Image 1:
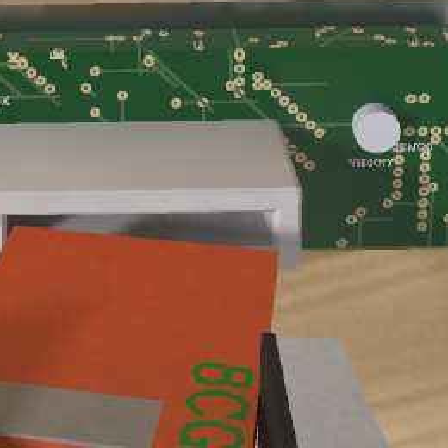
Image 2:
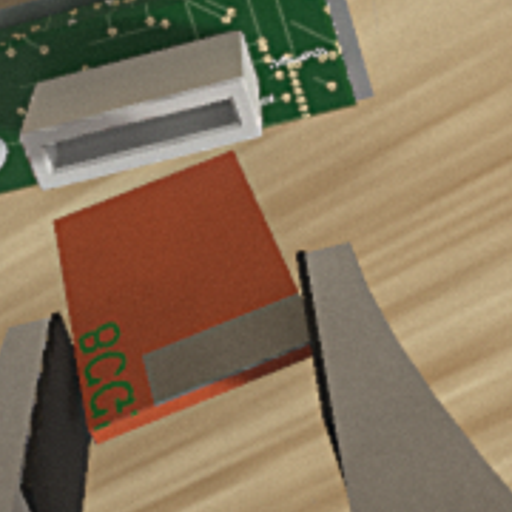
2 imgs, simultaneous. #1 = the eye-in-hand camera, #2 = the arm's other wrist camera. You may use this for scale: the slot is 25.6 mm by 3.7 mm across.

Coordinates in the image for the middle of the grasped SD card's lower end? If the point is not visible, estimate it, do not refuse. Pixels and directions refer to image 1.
(143, 248)
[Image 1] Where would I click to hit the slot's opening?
(140, 233)
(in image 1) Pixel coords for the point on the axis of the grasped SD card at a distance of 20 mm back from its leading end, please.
(105, 364)
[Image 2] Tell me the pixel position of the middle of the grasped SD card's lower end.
(145, 190)
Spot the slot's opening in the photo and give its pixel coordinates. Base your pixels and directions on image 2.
(139, 136)
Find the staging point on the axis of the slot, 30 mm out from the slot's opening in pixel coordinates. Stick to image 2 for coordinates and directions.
(121, 292)
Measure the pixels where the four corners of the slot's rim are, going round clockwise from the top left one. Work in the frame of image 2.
(43, 148), (229, 100), (238, 124), (52, 171)
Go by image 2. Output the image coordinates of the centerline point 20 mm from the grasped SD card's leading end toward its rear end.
(181, 304)
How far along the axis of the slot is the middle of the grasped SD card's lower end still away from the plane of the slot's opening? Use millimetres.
7.4 mm
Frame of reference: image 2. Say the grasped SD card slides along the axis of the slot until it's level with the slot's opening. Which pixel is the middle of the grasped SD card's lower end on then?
(148, 157)
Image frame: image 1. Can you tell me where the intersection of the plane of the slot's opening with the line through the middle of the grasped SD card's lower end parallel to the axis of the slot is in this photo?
(138, 203)
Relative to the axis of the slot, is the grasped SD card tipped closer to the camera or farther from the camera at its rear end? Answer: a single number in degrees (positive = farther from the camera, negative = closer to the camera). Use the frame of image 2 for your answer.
1.1
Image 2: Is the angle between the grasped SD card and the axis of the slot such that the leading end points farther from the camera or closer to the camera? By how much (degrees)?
1.1° closer
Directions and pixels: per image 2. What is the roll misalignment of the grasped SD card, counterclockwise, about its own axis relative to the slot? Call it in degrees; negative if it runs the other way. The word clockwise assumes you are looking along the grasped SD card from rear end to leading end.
0.0
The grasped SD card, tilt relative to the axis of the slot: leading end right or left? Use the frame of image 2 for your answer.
left
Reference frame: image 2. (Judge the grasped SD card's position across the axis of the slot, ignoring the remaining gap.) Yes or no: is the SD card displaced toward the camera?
No
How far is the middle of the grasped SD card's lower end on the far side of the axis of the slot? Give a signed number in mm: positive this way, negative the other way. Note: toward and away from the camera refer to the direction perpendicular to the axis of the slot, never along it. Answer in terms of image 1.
-3.2
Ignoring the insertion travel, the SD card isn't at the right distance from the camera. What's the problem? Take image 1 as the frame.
It's too close to the camera.
